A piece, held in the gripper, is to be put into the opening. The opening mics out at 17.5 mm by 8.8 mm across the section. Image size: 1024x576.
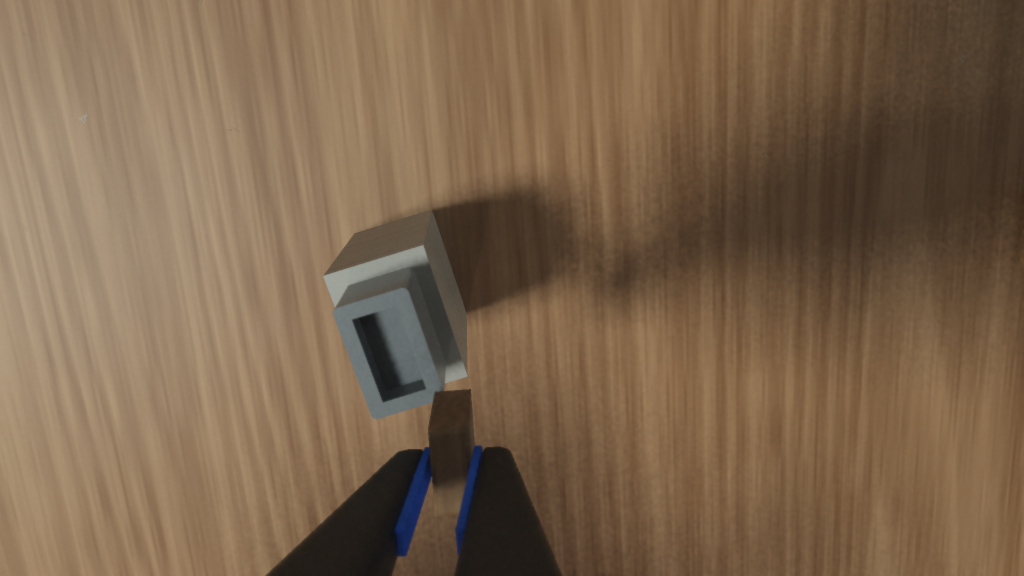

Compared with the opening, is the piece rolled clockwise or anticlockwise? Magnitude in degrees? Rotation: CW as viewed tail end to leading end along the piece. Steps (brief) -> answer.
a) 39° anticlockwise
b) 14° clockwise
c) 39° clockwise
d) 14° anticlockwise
Across its leading end, its midline runs from [442, 428] to [469, 426]
Matched to the opening, that would run from [442, 431] to [468, 423]
So it's rolled about 14° clockwise
Answer: b

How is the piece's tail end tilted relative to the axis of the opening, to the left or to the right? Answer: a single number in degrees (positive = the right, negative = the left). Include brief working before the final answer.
Leading end at [455, 427]
20 mm back along its center line: [452, 471]
If it were straight, that would be at [454, 477]
The difference has a component of 3.6 px to the left
At about 5.95 px/mm, that's 3.6 / 5.95 = 0.6 mm
Its tail end leans asin(0.6 / 20) = 2° that way, so its leading end points to the right
Answer: -2

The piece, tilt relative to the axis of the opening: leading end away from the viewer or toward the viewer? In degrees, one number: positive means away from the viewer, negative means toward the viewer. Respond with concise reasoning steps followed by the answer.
If it were straight, the piece would be seen about 25° from end-on
It's seen about 22° from end-on
Its tail end leans 25 - 22 = 3° toward the viewer, so its leading end points away from the viewer
Answer: 3

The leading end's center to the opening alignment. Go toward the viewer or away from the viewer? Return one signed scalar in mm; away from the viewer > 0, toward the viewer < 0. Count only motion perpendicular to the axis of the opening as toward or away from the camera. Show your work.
Leading end at [455, 427], opening at [389, 354]
Gap along the axis ≈ 1.7 mm
Pushed straight in, it lands at [455, 423]
Its miss has a component of 61.0 px away from the viewer
Scale that way ≈ 4.87 px/mm
Offset = 61.0 / 4.87 = 12.5 mm
Answer: -12.5

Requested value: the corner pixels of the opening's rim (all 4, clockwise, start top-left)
[351, 319], [396, 305], [426, 389], [382, 402]

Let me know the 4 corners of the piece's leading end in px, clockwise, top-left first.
[439, 393], [467, 392], [471, 460], [444, 462]

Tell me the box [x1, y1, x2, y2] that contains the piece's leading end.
[439, 392, 471, 462]

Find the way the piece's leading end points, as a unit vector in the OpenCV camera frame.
[-0.05, -0.19, 0.98]
